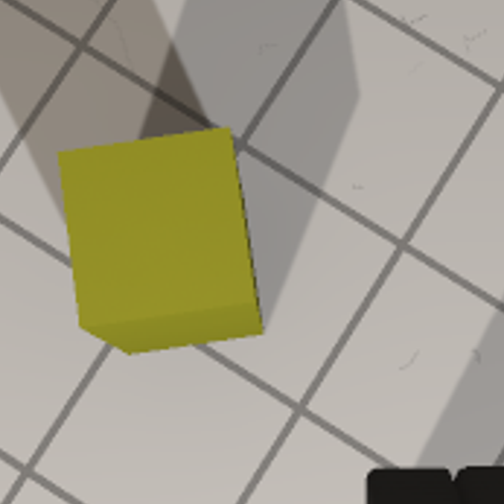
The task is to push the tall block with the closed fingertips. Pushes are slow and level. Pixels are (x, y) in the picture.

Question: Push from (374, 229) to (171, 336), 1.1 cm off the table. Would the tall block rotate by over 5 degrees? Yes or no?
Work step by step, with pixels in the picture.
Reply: In the picture, it goes mostly left.
The center of mass is at (173, 254). Projected to the push's height, it's at (183, 269).
The push's line passes below the center of mass.
Pushing left, below the center of mass, turns it clockwise.
Answer: Yes
